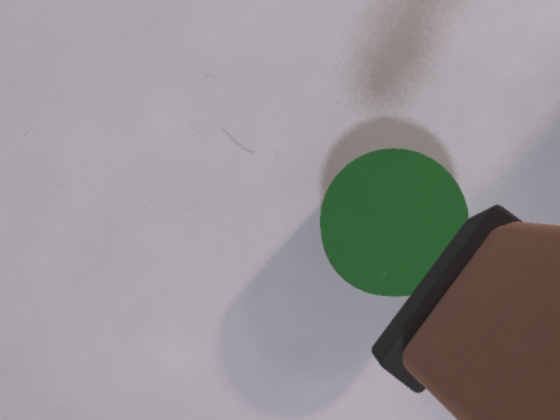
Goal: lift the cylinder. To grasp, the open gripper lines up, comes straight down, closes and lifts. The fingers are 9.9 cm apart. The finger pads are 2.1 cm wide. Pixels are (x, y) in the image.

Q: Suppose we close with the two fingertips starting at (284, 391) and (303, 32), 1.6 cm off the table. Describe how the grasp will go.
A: A finger catches its edge, and pushes it aside.
